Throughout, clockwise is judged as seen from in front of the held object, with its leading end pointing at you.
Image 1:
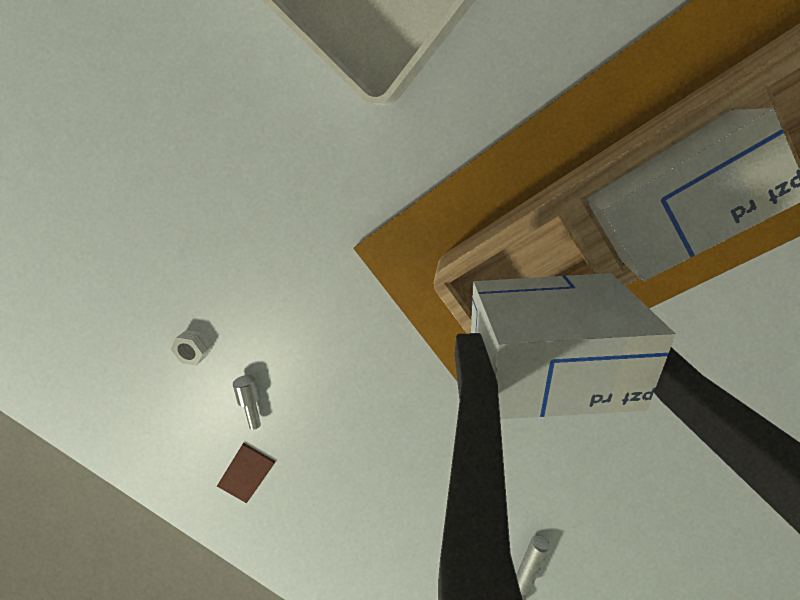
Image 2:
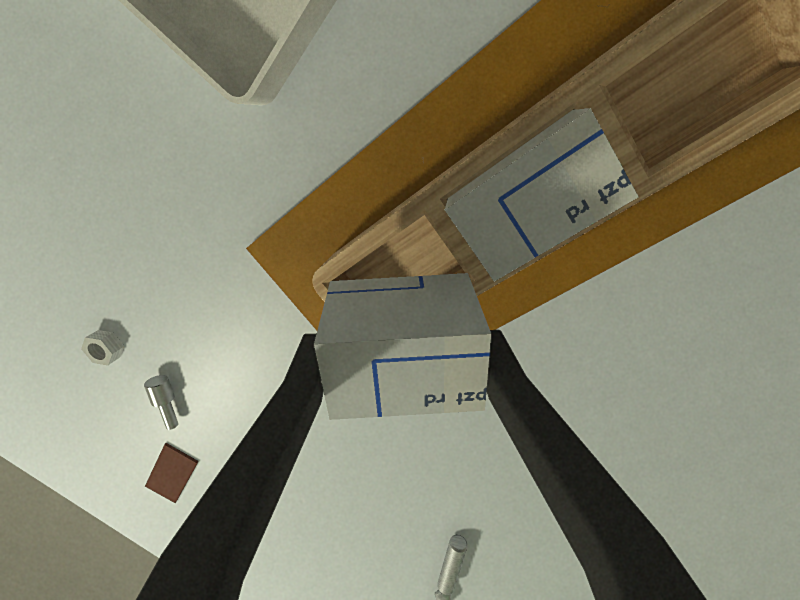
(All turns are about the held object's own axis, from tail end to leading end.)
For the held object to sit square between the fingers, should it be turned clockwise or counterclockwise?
counterclockwise
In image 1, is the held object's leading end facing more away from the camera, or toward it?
away
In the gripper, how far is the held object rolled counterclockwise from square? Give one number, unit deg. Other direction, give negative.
-3
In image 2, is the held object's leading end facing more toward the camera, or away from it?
away
